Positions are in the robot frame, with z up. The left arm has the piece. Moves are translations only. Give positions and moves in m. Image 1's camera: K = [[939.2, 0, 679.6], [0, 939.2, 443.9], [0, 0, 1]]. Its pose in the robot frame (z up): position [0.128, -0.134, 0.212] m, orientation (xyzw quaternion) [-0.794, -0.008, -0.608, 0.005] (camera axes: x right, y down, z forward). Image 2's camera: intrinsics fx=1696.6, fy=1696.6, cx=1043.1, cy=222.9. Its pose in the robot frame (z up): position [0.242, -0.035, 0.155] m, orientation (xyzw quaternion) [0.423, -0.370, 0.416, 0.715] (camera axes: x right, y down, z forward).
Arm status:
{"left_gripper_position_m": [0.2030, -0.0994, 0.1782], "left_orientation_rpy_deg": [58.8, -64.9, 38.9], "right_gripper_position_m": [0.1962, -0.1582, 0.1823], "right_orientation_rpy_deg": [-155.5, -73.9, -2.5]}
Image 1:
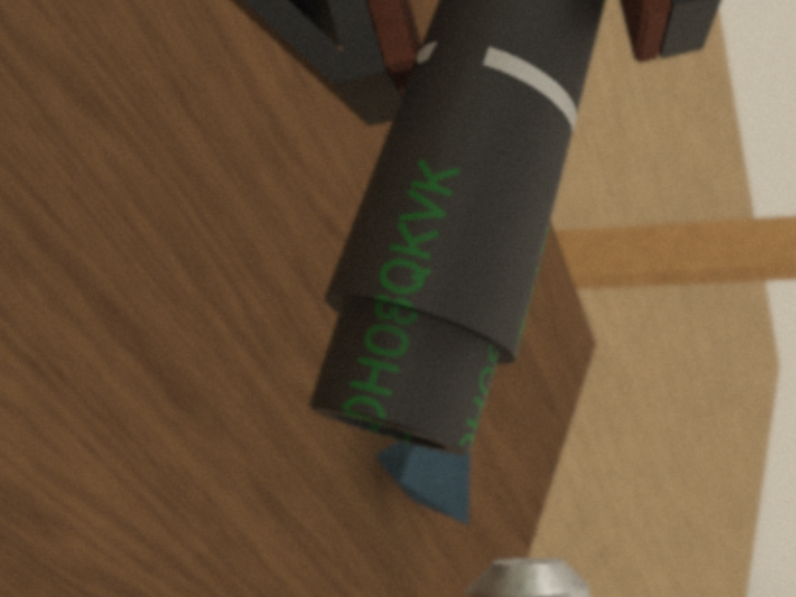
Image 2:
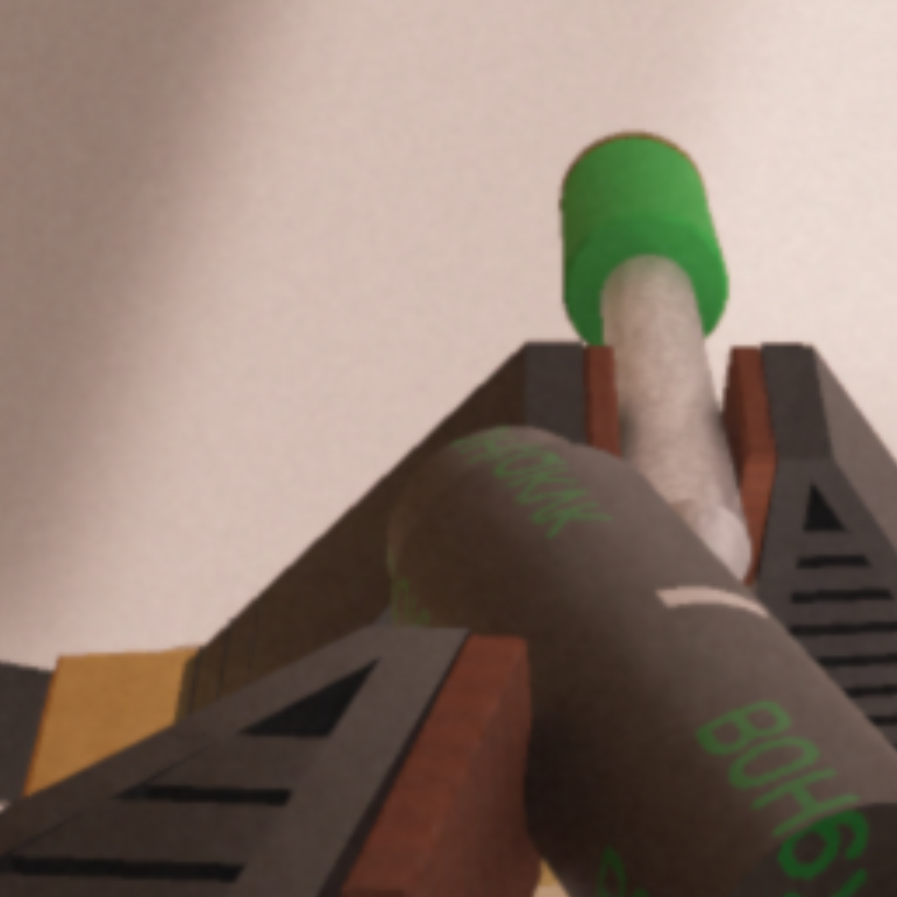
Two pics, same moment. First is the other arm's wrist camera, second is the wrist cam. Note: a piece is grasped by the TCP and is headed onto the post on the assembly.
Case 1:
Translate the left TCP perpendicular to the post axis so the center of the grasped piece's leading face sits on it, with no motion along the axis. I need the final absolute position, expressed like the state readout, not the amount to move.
[0.1986, -0.0991, 0.1922]
